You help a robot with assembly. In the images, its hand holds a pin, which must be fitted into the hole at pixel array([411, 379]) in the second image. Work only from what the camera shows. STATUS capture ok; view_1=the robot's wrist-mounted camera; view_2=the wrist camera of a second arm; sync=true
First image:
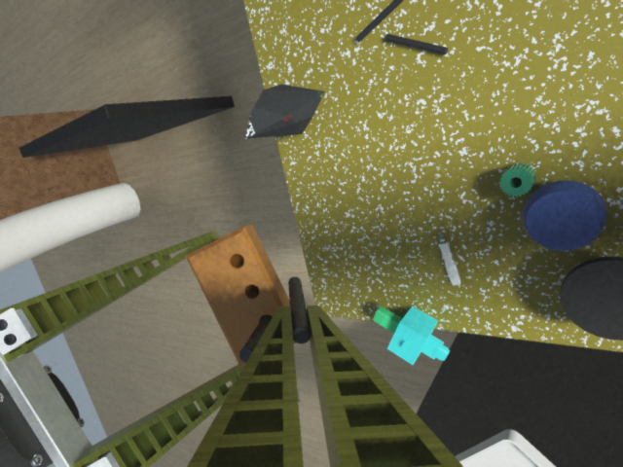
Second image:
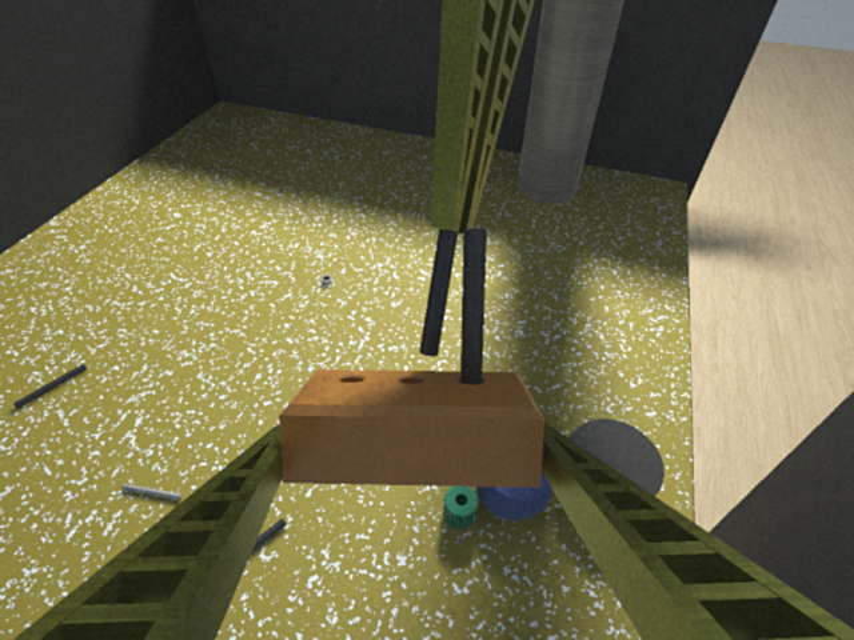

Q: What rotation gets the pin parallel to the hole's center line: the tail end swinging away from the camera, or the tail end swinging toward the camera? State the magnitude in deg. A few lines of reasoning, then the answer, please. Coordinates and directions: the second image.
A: If it were straight, the pin would be seen about 75° from end-on
It's seen about 81° from end-on
Its tail end leans 81 - 75 = 6° away from the camera, so its leading end points toward the camera
Answer: 6° toward

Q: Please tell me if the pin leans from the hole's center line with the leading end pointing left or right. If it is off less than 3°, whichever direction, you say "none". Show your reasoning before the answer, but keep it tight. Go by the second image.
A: Leading end at [428, 354]
30 mm back along its center line: [445, 251]
If it were straight, that would be at [429, 250]
The difference has a component of 16.1 px right
At about 3.56 px/mm, that's 16.1 / 3.56 = 4.5 mm
Its tail end leans asin(4.5 / 30) = 9° that way, so its leading end points left
Answer: Left

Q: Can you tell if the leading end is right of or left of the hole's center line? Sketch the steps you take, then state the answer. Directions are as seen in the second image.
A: Leading end at [428, 354], hole at [411, 379]
Gap along the axis ≈ 1.4 mm
Pushed straight in, it lands at [428, 359]
Its miss has a component of 16.9 px right
Scale that way ≈ 3.67 px/mm
Offset = 16.9 / 3.67 = 4.6 mm
Answer: Right

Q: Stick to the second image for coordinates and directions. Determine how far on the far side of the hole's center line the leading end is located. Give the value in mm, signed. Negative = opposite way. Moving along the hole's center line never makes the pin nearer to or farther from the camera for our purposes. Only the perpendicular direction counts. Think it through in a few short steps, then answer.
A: The second image: leading end at [428, 354], hole at [411, 379]
The first image: leading end at [294, 282], hole at [251, 291]
Let g be the gap along the axis, d the offset away from the second image's camera, and s the offset to the right in the second image
s ≈ 4.6 mm
In the second image it looks 7.1 mm out along the axis: 0.95 g + 0.3 d - 0.01 s = 7.1
In the first image it looks -15.7 mm out along the axis: 0.31 g - 0.9 d + 0.29 s = -15.7
Solving: g = 1.4 mm, d = 19.4 mm
Answer: +19.4

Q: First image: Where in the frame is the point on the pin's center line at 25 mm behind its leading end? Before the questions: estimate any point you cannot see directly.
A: [297, 302]

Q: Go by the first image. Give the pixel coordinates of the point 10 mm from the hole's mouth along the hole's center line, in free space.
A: [246, 297]

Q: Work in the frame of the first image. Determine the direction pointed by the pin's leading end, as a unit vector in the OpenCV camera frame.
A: [-0.07, -0.17, 0.98]

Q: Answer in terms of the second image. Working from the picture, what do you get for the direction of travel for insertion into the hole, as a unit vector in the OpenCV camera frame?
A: [-0.01, 0.98, 0.20]

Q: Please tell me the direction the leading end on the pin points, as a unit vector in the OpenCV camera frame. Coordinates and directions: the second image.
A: [-0.16, 0.98, 0.11]

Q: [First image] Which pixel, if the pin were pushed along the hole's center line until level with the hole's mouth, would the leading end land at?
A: [295, 281]

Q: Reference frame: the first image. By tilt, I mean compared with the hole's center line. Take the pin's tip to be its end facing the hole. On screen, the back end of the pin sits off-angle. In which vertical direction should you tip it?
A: Up

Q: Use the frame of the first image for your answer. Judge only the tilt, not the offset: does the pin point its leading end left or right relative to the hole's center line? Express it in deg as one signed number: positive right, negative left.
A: -8
